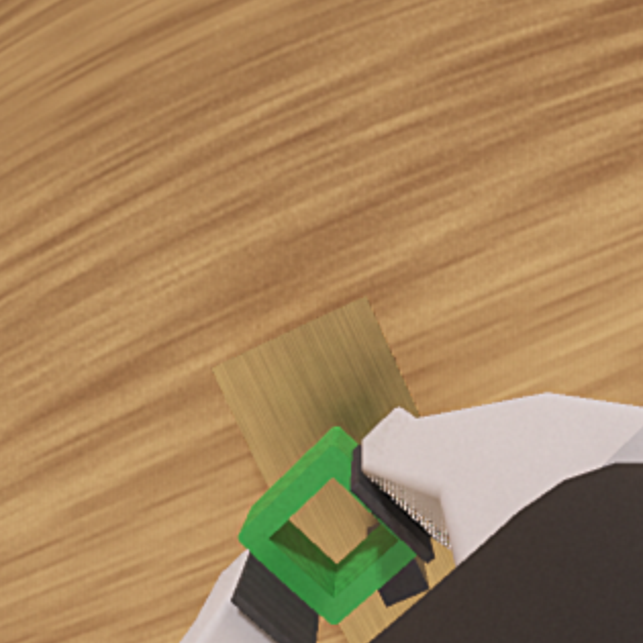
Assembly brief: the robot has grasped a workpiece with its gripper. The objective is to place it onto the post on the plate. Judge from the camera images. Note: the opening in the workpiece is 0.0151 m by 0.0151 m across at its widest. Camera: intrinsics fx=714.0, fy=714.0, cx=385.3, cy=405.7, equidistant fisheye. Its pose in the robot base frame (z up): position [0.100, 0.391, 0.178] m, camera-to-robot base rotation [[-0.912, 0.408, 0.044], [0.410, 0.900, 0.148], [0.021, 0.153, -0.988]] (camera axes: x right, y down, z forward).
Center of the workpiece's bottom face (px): x=336, y=510
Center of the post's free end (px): x=398, y=579
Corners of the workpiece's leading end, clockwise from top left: x=248, y=508, x=336, y=423, x=425, y=510, x=337, y=590
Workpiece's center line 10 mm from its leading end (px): x=334, y=529
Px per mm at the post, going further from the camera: 4.3
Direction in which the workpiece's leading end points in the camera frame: [-0.03, -0.19, 0.98]
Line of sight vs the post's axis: 23°
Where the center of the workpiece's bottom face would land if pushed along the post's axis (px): x=340, y=487
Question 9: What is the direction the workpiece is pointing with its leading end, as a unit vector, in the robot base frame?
[-0.01, -0.04, -1.00]
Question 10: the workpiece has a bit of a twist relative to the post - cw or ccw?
ccw
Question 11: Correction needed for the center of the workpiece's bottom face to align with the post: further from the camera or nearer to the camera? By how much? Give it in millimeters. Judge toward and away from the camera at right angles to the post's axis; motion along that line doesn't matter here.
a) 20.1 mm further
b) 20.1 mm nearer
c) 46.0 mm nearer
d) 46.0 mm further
a
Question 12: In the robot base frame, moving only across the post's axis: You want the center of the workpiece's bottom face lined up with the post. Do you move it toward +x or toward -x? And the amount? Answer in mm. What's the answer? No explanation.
2.6 mm -x
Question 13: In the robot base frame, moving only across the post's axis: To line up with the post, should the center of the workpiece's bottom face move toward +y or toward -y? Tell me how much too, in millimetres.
23.3 mm +y
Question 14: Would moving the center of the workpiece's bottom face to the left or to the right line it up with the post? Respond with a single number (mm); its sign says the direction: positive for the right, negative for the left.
12.1
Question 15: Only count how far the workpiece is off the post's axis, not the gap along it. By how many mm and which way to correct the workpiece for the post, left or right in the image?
12.1 mm right
